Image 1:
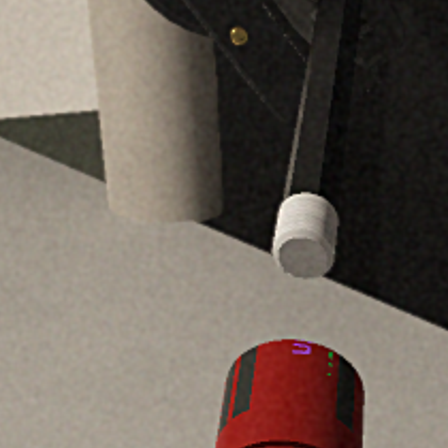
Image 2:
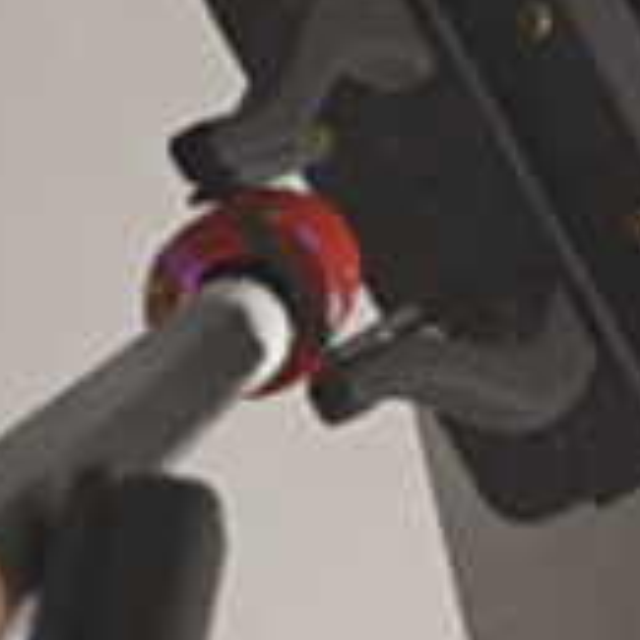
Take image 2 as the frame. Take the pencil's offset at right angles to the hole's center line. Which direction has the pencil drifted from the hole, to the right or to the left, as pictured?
It has drifted to the right.

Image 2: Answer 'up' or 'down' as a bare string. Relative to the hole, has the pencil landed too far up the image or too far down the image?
up
